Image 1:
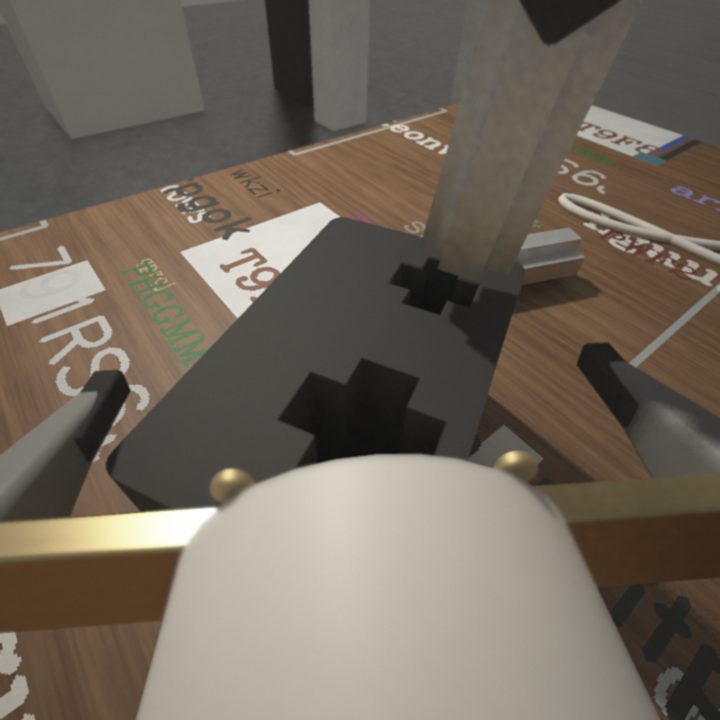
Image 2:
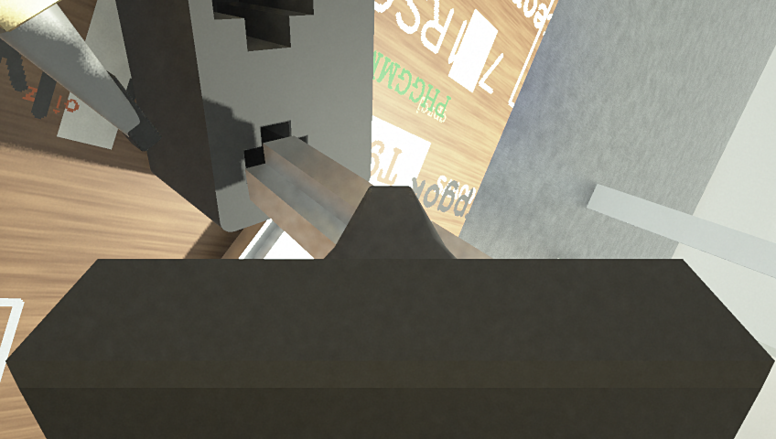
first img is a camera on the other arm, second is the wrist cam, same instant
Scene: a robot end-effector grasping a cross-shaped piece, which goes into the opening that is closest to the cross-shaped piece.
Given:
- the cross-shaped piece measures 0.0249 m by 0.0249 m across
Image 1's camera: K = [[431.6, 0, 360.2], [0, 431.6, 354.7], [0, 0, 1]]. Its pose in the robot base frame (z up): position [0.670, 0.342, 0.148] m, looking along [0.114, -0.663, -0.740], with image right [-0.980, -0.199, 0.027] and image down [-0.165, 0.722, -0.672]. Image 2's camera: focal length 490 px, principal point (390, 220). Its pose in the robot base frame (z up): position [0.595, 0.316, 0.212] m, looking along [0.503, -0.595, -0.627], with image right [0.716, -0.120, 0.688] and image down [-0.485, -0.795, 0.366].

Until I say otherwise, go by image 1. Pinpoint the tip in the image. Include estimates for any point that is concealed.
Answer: (467, 250)

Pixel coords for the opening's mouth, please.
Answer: (434, 283)

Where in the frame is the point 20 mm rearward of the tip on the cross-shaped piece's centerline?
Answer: (492, 183)

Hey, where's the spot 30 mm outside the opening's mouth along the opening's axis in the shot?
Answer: (452, 191)

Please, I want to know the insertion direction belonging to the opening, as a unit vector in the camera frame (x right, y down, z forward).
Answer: [-0.03, 0.67, 0.74]

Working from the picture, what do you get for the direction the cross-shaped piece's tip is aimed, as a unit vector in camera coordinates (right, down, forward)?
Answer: [-0.13, 0.65, 0.75]

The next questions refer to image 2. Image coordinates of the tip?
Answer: (282, 174)

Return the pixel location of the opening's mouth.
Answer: (278, 158)

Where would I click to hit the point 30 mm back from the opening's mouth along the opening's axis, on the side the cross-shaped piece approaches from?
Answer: (328, 185)

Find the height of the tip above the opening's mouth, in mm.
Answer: 14.5

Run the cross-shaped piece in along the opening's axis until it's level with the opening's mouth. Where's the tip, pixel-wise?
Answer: (260, 161)

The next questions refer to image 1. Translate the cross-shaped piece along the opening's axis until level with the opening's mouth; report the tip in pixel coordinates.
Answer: (457, 291)

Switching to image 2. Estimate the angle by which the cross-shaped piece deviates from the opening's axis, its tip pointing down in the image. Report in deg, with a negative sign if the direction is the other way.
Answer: -4.5

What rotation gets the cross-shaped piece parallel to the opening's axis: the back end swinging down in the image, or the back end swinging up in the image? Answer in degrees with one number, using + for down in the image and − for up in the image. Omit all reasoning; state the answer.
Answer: -4.5

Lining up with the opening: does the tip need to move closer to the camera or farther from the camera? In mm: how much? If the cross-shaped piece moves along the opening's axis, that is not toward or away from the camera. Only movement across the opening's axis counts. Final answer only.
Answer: 6.0 mm farther

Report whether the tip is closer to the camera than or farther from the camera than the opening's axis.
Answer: Closer

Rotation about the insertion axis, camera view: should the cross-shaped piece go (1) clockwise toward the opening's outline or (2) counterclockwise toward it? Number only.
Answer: 1

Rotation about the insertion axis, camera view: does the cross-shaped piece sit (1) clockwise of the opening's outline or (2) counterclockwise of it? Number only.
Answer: 2

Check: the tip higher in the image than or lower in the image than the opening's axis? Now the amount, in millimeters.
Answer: 4.1 mm lower

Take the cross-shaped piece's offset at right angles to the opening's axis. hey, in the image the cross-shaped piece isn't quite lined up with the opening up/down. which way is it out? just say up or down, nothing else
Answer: down

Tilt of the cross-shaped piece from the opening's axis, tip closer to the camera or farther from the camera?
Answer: Farther
